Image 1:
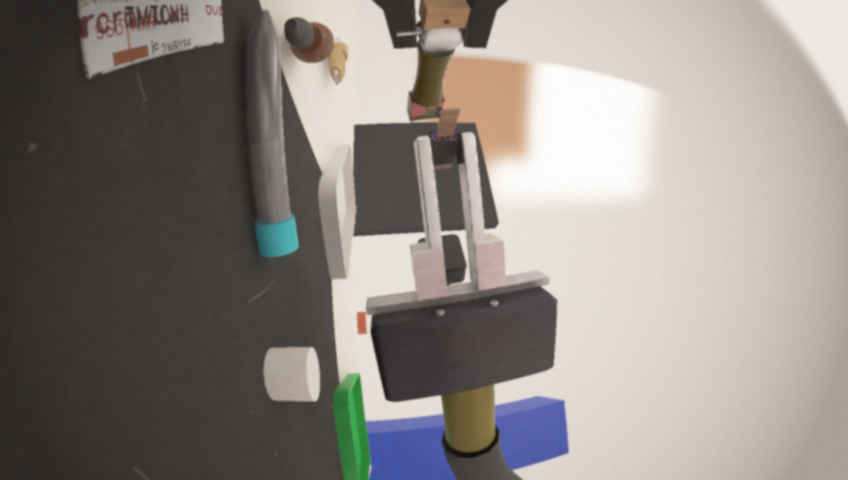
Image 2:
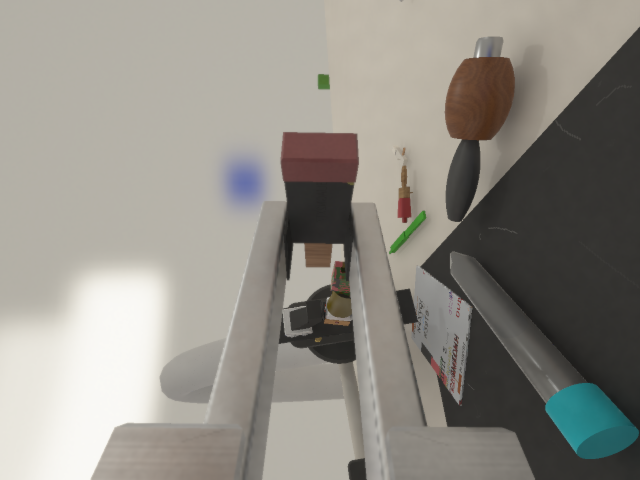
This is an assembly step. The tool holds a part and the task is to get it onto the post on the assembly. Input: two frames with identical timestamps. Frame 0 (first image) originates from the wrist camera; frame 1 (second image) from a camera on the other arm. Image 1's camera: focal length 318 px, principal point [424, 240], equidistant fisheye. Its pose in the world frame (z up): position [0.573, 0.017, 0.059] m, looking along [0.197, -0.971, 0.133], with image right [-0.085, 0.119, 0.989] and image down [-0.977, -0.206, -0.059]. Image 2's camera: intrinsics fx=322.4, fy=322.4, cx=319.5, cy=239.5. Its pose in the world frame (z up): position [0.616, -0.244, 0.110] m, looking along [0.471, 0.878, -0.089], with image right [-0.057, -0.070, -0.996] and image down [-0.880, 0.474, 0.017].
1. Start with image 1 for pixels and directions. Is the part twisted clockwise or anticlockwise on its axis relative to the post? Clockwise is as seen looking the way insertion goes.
anticlockwise

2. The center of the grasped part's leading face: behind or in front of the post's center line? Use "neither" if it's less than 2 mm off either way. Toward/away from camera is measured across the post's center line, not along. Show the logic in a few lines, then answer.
Image 1: leading end at [423, 113], post at [450, 109]
Image 2: leading end at [353, 271], post at [318, 265]
Let g be the gap along the axis, d the offset away from image 1's camera, and s the offset to the right in image 1
s ≈ -13.7 mm
In image 1 it looks -5.6 mm out along the axis: 0.59 g + 0.81 d + 0.05 s = -5.6
In image 2 it looks 1.9 mm out along the axis: 0.4 g - 0.87 d + 0.28 s = 1.9
Solving: g = 0.4 mm, d = -6.4 mm
So: in front

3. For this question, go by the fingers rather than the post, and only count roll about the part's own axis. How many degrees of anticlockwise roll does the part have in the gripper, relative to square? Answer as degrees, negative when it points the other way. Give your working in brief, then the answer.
Across its leading end, its midline runs from [407, 115] to [438, 111]
Square in the fingers, that would run from [407, 113] to [439, 114]
So it's rolled about 13° anticlockwise
So: 13

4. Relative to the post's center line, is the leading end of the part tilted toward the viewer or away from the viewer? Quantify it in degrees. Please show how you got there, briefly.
If it were straight, the part would be seen about 35° from end-on
It's seen about 35° from end-on
Its tail end leans 35 - 35 = 0°
So: 0°
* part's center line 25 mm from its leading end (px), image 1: [429, 83]
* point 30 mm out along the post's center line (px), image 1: [459, 72]
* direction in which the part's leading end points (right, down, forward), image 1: [-0.10, 0.21, 0.97]
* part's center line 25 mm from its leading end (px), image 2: [346, 291]
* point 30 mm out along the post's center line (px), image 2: [317, 290]
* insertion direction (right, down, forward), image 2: [0.01, -0.47, -0.88]
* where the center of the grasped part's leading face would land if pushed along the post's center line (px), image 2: [354, 270]
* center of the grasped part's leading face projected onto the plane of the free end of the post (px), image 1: [423, 114]

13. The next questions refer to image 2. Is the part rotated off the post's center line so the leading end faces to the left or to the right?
right

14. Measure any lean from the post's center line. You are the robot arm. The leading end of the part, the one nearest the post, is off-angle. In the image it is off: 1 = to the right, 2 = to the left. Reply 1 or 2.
1
